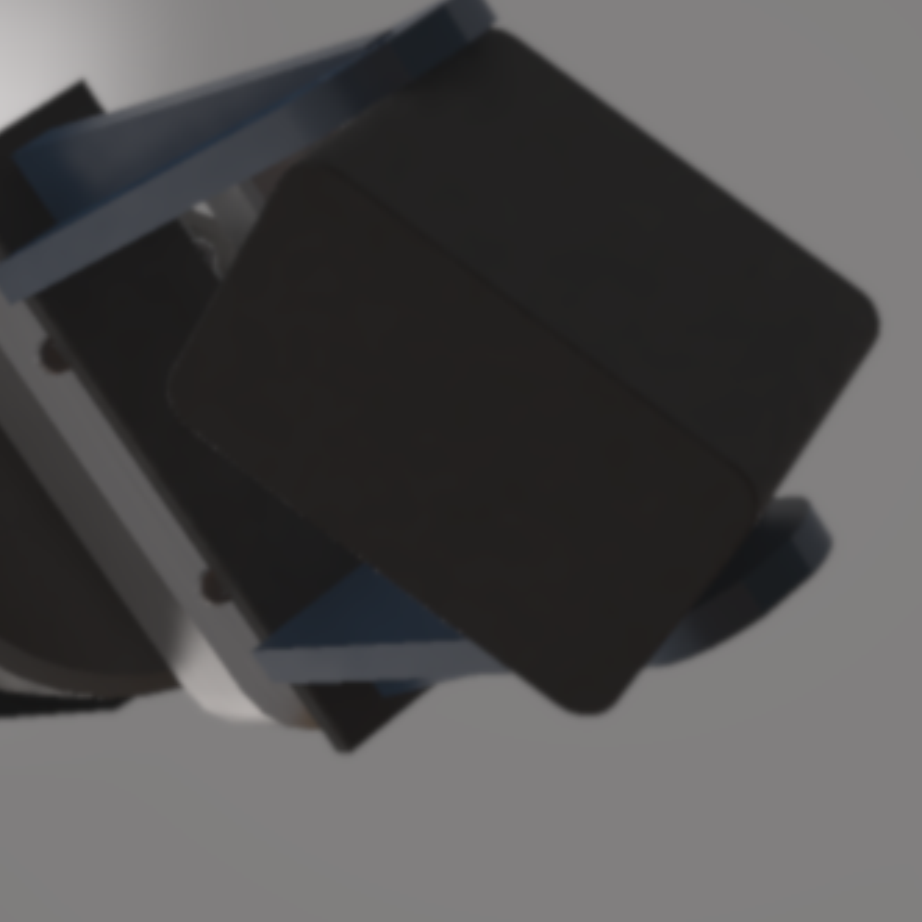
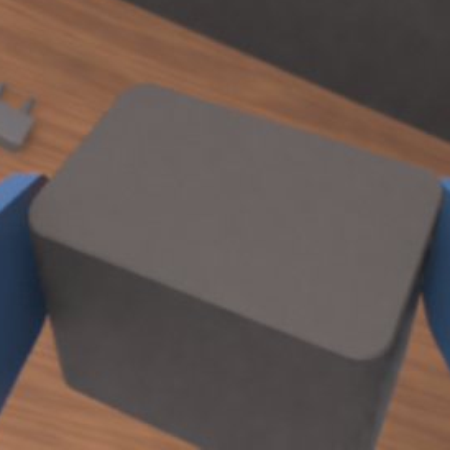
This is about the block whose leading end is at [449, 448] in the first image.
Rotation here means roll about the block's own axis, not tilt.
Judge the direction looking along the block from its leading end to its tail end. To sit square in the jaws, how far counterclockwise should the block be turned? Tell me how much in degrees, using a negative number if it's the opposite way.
-23.8
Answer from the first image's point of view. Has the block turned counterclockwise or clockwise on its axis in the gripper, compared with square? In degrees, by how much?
counterclockwise, 23.8°
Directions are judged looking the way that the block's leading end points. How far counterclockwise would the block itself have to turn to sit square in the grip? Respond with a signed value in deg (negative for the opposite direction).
23.8
